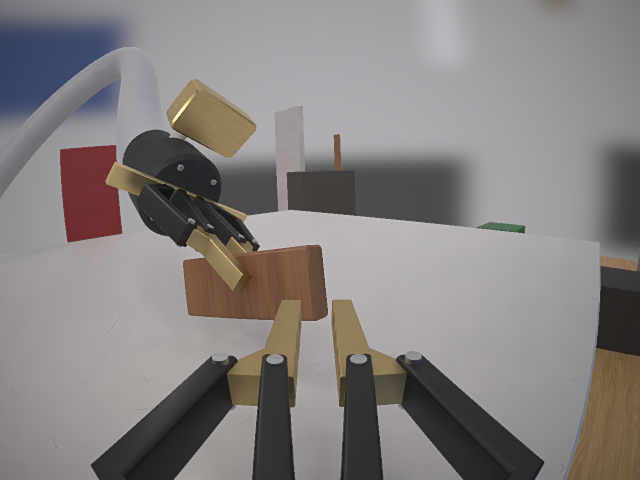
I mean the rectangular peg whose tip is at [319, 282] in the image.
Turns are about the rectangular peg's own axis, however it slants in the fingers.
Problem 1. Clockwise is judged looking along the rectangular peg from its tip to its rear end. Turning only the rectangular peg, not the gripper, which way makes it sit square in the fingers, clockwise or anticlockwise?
Clockwise
